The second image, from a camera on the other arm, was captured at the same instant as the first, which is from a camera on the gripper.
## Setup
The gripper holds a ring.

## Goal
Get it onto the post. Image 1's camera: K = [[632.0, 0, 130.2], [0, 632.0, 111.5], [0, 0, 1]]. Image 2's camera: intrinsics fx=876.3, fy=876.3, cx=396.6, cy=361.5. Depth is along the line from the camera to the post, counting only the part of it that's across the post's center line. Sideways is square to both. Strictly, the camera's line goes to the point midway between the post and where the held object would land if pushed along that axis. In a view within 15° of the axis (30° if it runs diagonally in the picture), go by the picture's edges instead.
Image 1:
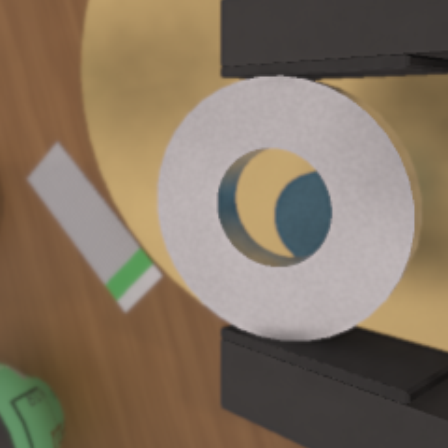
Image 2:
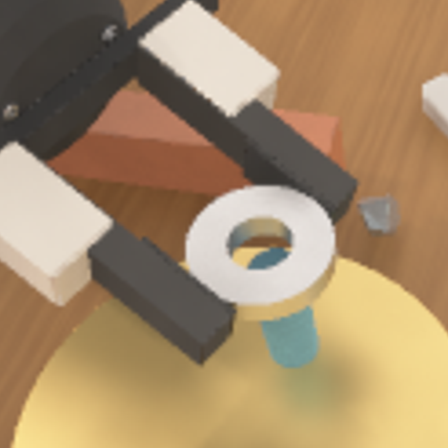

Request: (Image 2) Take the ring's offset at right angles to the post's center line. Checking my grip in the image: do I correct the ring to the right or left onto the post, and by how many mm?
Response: Right, 2.0 mm
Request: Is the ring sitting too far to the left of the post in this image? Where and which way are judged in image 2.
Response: Yes
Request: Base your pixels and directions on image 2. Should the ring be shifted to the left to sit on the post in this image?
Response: No
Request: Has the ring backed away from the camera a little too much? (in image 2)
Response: No
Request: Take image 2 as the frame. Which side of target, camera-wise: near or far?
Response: Near.
